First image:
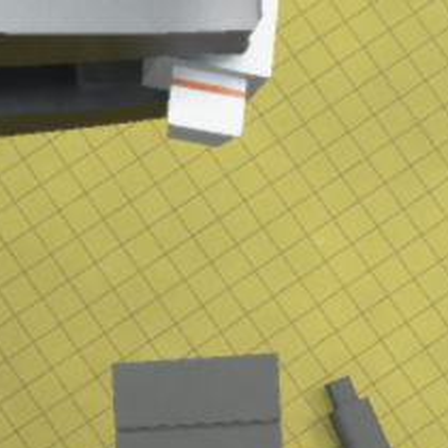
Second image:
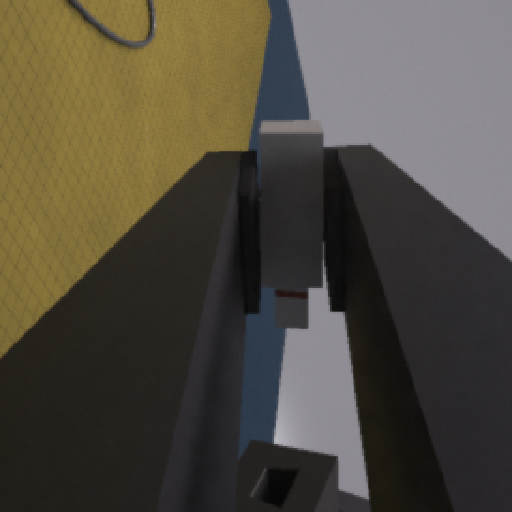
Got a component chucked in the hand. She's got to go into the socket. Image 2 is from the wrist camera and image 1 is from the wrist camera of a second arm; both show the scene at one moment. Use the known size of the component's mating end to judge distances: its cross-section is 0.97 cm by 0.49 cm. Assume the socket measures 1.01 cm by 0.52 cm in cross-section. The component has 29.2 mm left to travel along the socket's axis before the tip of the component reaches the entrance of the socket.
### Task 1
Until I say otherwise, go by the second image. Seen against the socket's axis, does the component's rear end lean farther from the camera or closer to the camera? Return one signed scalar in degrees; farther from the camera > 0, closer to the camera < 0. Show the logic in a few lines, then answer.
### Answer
Tip at (291, 319)
20 mm back along its center line: (290, 188)
If it were straight, that would be at (285, 193)
The difference has a component of 6.3 px farther from the camera
At about 2.25 px/mm, that's 6.3 / 2.25 = 2.8 mm
Its rear end leans asin(2.8 / 20) = 8° that way, so its tip points closer to the camera
Answer: +8
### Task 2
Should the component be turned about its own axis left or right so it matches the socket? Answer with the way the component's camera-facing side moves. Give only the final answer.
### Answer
Left
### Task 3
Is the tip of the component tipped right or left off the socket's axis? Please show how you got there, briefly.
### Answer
Tip at (291, 319)
20 mm back along its center line: (290, 188)
If it were straight, that would be at (285, 193)
The difference has a component of 5.5 px right
At about 6.91 px/mm, that's 5.5 / 6.91 = 0.8 mm
Its rear end leans asin(0.8 / 20) = 2° that way, so its tip points left
Answer: Left
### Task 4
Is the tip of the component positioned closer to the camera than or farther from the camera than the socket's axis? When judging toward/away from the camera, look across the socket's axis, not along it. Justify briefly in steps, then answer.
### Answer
The second image: tip at (291, 319), socket at (274, 484)
The first image: tip at (198, 136), socket at (194, 367)
Let g be the gap along the axis, d the offset away from the second image's camera, and s the offset to the right in the second image
s ≈ 3.7 mm
In the second image it looks 23.6 mm out along the axis: 0.79 g + 0.61 d - 0.01 s = 23.6
In the first image it looks 1.9 mm across the axis (right is positive): 0.94 d + 0.33 s = 1.9
Solving: g = 29.4 mm, d = 0.7 mm
Answer: Farther
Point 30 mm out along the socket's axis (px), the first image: (183, 141)
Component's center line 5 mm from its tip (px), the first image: (202, 97)
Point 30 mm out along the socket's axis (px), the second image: (266, 317)
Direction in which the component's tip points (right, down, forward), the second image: [0.02, 0.98, 0.19]
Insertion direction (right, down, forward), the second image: [0.07, 0.94, 0.32]
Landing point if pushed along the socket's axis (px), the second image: (297, 480)
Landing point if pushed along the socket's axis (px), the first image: (209, 362)
